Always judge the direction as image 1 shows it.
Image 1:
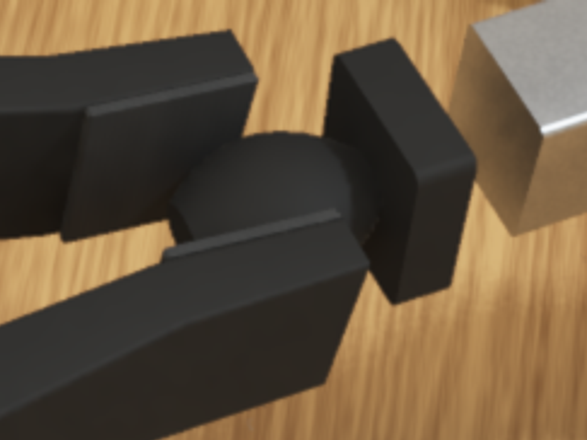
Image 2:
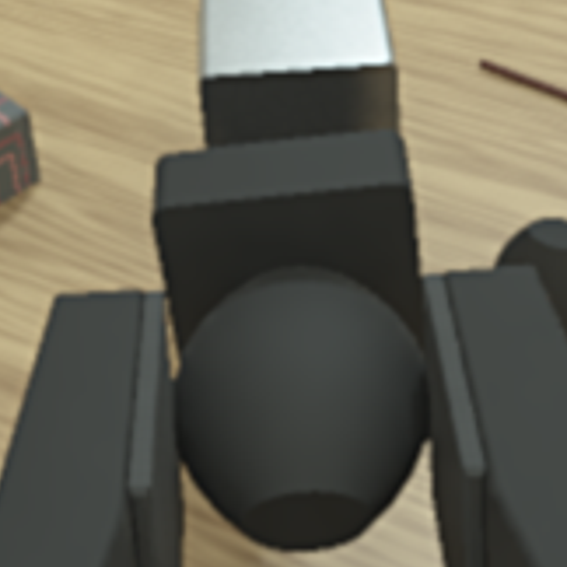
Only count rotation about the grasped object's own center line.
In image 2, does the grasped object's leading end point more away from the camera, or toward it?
away
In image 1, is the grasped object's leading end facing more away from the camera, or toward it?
away
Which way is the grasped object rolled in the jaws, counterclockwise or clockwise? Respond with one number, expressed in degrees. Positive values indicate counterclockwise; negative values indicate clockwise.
3
